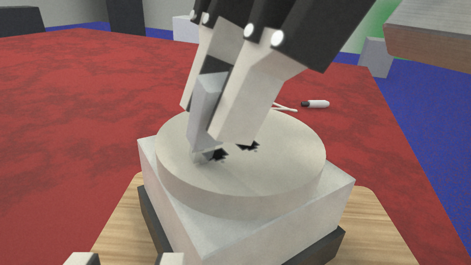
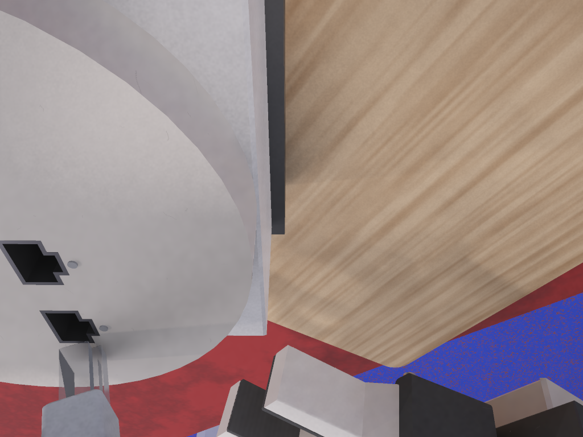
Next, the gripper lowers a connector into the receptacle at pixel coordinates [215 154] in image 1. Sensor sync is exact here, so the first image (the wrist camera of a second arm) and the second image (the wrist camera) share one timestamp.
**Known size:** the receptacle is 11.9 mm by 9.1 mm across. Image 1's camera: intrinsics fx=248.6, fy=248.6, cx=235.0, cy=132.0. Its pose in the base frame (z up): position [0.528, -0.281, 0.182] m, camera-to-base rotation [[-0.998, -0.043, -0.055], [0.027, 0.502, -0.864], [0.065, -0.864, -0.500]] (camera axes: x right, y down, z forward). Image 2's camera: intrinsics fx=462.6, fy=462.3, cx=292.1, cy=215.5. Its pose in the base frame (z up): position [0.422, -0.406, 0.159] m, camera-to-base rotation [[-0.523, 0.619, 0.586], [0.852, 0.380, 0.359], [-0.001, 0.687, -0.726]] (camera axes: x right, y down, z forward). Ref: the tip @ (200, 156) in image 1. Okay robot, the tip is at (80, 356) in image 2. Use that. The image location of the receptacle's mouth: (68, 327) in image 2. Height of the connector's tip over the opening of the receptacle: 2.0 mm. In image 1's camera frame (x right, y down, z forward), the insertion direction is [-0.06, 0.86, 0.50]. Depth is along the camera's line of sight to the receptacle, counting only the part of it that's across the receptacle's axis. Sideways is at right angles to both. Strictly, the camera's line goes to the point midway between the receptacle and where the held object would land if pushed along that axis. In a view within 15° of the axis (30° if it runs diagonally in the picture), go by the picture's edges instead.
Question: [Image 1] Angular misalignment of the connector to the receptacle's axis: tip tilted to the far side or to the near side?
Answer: Far side
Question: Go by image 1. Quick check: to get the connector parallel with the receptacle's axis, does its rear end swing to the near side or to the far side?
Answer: Far side
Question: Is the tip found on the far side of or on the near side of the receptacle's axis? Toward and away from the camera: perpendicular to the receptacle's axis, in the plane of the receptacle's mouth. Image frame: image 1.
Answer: Near side
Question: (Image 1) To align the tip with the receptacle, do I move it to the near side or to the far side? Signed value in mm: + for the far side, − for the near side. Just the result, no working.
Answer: 5.1
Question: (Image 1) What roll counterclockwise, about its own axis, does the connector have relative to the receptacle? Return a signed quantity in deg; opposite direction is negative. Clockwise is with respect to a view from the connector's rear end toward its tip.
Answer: 0
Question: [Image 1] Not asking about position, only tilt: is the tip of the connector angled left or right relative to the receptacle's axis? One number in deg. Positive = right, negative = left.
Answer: -9
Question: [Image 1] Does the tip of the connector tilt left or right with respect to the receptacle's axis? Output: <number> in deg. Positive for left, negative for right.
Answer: 9
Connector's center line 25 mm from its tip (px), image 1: (208, 126)
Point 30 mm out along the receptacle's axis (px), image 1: (216, 107)
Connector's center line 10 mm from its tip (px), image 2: (82, 392)
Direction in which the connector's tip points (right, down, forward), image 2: [-0.34, -0.64, 0.69]
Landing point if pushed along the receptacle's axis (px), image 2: (83, 349)
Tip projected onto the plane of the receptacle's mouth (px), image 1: (200, 159)
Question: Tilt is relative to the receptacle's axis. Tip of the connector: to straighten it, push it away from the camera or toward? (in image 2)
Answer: Toward
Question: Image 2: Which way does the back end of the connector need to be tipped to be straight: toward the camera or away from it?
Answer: The back end needs to be tipped away from the camera.
